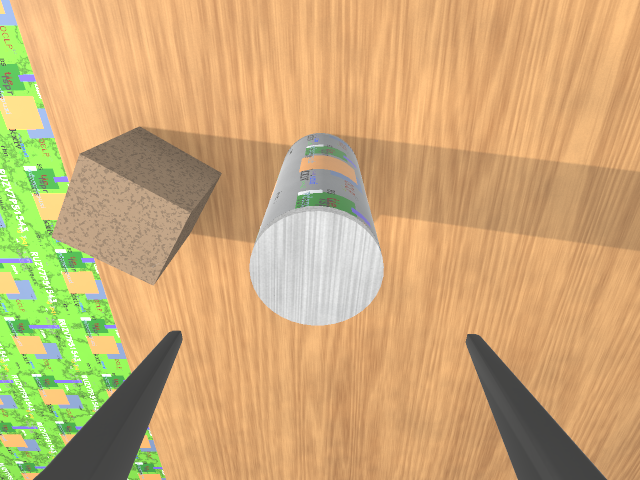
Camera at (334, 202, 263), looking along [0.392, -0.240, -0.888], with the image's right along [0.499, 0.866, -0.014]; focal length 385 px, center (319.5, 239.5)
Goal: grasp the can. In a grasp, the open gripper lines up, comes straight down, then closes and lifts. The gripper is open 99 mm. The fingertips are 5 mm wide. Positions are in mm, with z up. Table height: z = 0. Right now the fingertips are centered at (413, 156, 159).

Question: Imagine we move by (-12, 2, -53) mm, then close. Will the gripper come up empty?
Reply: No
